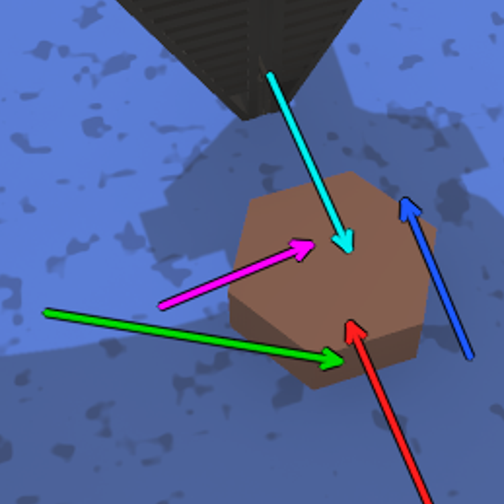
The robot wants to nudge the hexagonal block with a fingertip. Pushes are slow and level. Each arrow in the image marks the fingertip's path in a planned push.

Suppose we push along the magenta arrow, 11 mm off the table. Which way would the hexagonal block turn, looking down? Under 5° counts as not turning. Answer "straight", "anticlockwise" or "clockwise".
clockwise
